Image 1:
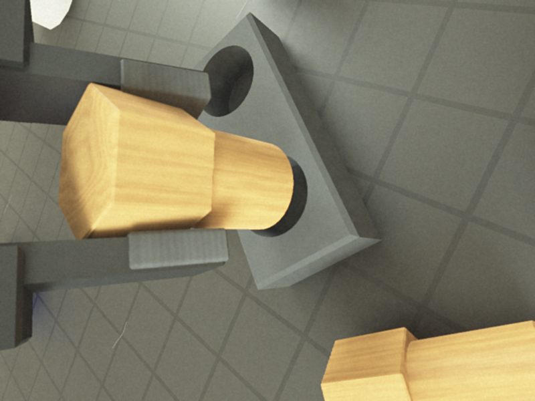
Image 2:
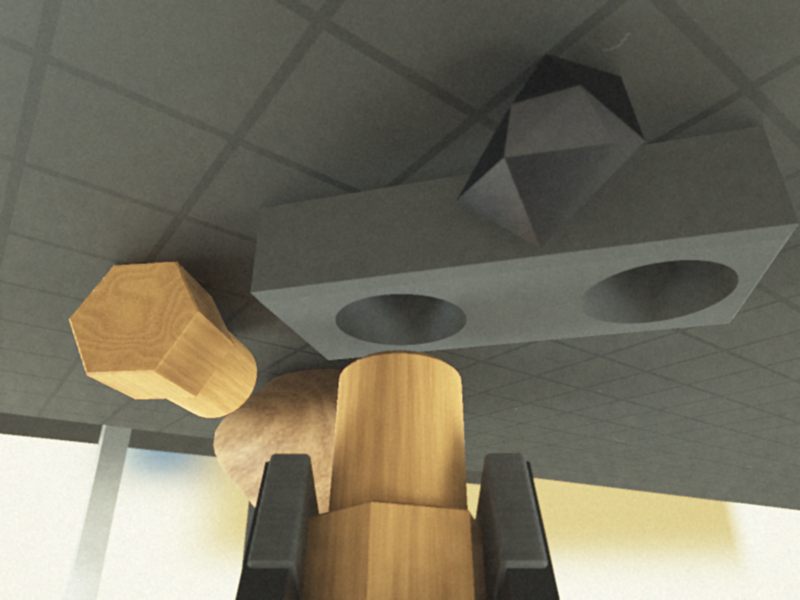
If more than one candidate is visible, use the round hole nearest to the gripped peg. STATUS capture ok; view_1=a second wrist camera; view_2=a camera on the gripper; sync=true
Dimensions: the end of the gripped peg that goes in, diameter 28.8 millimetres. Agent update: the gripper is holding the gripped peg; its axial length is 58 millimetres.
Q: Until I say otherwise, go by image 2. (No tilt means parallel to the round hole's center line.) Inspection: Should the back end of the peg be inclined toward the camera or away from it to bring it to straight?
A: The back end should be inclined 9° away from the camera.
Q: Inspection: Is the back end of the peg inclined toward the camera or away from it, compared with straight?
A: The back end is inclined 9° toward the camera.
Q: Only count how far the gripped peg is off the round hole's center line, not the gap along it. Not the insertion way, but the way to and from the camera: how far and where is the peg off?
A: 5.5 mm too far from the camera
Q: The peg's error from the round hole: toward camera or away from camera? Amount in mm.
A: Away from camera, 5.5 mm.
